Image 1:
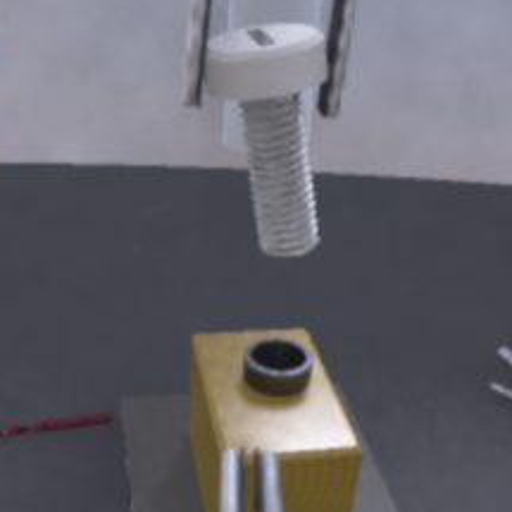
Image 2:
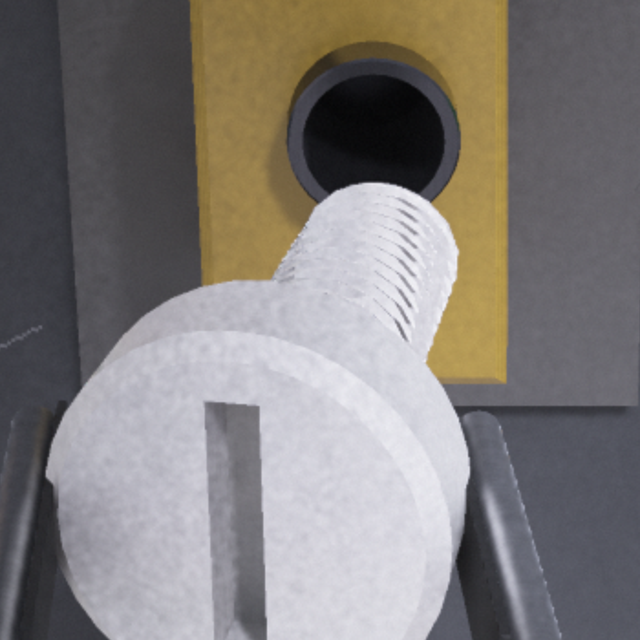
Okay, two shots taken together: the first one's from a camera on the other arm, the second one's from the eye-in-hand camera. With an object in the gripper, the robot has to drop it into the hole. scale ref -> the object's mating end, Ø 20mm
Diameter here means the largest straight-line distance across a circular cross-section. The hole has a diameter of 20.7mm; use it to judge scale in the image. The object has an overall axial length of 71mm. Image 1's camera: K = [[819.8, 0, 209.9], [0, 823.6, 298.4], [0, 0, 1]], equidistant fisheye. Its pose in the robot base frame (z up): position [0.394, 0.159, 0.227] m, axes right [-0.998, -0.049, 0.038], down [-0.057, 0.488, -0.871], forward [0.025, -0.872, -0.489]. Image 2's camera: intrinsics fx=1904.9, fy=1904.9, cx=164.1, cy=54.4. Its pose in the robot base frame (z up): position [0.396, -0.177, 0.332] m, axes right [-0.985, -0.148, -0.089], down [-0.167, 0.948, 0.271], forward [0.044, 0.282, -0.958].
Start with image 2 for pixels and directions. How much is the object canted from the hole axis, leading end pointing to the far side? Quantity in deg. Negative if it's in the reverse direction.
1
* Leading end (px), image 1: (289, 243)
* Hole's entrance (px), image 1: (278, 355)
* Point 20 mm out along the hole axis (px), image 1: (283, 307)
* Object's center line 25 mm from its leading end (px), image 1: (280, 175)
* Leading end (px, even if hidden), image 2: (379, 254)
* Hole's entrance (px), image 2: (373, 142)
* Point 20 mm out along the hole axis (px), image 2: (375, 188)
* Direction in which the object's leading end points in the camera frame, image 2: [0.29, -0.26, 0.92]
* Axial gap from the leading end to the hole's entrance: 44.5 mm
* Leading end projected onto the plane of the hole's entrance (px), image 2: (373, 141)
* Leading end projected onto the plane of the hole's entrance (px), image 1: (278, 355)
